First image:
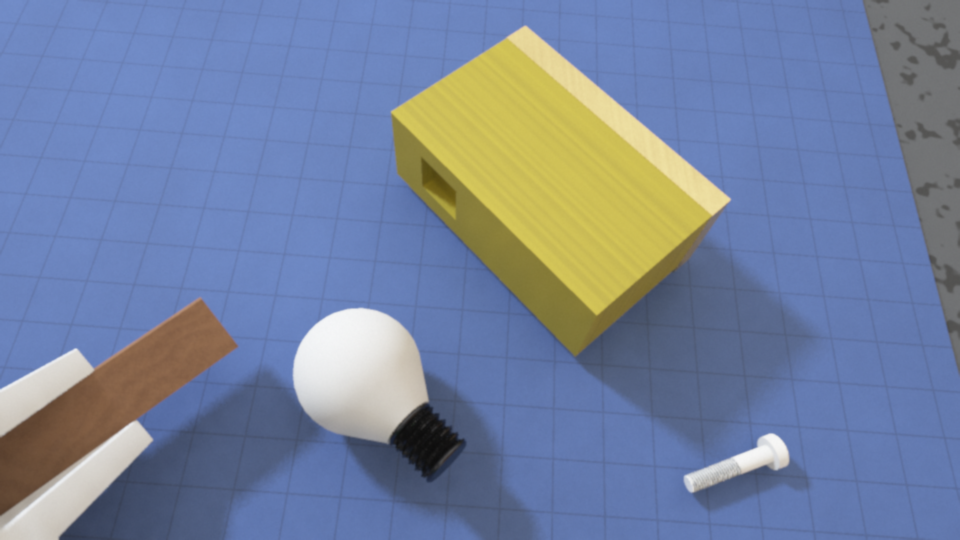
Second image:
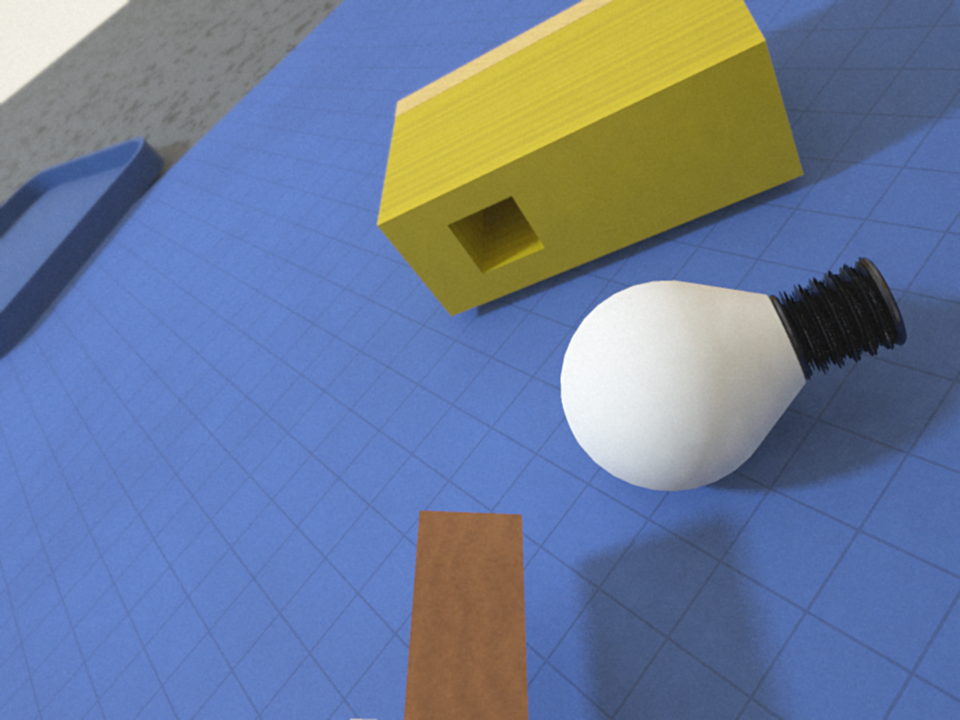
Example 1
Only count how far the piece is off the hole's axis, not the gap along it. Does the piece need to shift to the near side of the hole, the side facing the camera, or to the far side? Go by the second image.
near
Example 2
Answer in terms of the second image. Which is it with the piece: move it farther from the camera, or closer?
Move it closer to the camera, 2.5 mm.
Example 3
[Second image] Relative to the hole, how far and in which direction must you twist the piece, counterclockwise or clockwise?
Twist it 32.6° counterclockwise.
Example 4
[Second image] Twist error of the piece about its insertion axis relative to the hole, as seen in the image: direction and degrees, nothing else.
clockwise 32.6°
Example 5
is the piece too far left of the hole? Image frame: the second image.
yes
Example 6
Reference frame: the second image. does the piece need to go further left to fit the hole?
no
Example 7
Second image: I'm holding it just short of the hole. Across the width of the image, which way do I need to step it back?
To the right.
